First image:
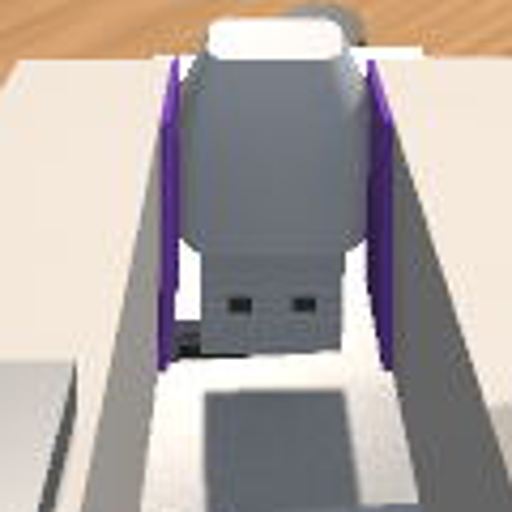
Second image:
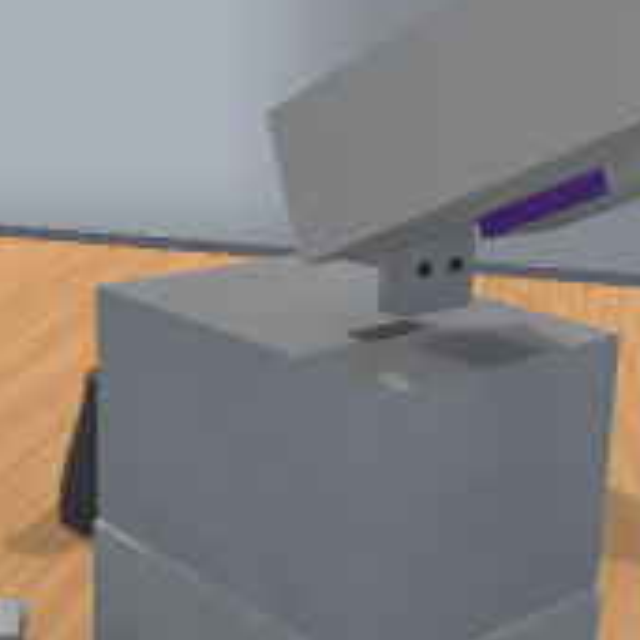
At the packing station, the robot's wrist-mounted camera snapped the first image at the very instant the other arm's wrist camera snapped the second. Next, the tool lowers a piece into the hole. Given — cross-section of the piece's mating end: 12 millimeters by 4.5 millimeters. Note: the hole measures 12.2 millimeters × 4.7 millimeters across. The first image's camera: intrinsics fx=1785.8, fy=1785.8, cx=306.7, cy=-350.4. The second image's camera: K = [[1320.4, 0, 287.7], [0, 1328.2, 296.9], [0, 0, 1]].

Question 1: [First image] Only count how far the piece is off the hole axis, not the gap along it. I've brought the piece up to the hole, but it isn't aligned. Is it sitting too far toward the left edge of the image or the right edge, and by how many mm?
The right edge, 3.3 mm
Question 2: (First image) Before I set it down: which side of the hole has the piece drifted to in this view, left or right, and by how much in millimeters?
Right, 3.3 millimeters
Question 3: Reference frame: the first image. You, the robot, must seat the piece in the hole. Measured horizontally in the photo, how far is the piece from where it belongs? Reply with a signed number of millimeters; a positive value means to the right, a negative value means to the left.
+3.3 mm
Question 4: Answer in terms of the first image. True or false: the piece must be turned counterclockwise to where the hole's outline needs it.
True
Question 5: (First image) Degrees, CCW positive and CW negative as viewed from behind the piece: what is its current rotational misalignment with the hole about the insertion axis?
-4°
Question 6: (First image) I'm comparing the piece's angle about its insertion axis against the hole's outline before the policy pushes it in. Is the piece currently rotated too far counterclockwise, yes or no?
No.
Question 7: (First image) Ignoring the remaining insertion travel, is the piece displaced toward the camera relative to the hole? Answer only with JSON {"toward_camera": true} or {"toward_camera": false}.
{"toward_camera": true}
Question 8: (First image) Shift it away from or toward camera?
Away
